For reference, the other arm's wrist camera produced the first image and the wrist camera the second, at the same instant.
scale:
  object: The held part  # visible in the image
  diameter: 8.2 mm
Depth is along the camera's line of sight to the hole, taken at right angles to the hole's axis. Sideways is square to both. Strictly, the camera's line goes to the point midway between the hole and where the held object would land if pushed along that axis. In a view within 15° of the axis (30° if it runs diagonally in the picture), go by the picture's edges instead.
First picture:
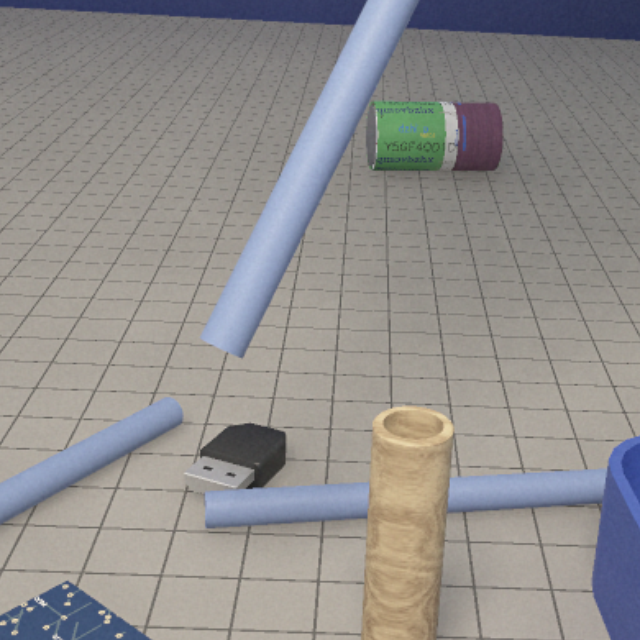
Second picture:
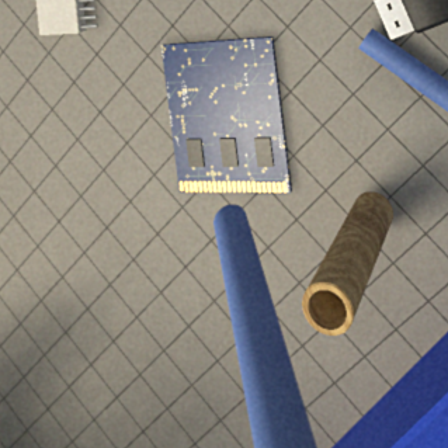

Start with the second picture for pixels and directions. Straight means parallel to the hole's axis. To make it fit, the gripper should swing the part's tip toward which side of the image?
Right

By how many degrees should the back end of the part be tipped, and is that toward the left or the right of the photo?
27°, toward the left.

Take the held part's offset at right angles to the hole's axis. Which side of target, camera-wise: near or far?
Near.

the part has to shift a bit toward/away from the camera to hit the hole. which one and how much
away, 11 mm

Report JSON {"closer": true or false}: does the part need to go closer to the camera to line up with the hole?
{"closer": false}

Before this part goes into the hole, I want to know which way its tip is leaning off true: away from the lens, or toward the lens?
Away from the lens

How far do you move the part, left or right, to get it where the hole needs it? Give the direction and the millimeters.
33 mm right
